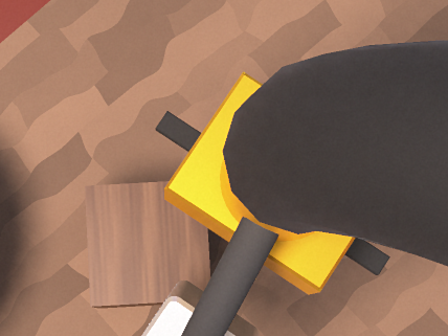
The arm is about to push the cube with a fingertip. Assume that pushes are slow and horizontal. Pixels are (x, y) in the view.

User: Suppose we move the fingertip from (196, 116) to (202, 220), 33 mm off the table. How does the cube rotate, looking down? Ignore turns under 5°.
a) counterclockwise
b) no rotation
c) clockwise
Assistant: c
